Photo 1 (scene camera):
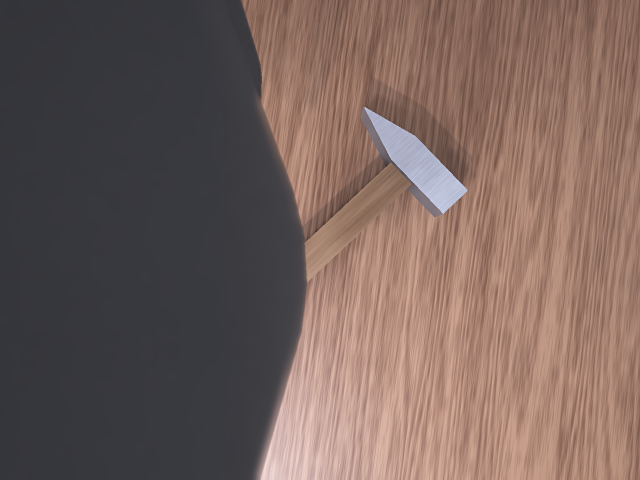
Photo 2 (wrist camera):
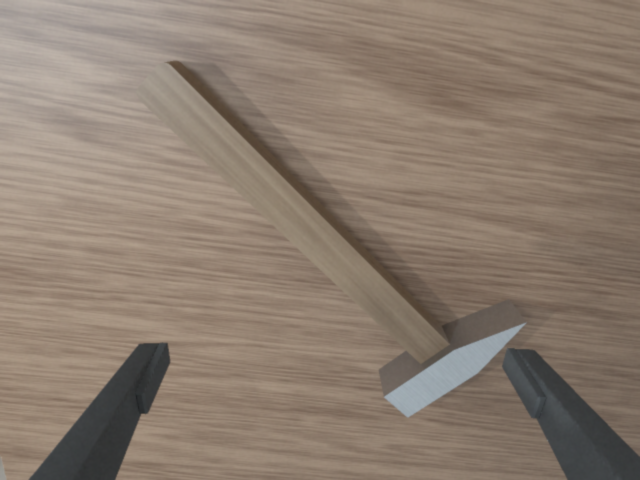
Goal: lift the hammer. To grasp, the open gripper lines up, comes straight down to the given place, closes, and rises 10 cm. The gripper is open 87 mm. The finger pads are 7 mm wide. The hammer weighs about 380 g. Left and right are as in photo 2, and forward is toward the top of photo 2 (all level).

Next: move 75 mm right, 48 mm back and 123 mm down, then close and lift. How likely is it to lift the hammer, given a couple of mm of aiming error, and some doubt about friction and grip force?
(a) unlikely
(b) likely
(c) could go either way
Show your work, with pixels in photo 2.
Open fingertips: (379, 272) and (530, 276)
Their height above the table: 8 mm
Way in: a finger hits the hammer at (381, 276).
Answer: a

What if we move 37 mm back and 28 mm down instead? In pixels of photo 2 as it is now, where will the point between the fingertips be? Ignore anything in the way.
(332, 382)

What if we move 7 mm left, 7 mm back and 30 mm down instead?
(312, 311)
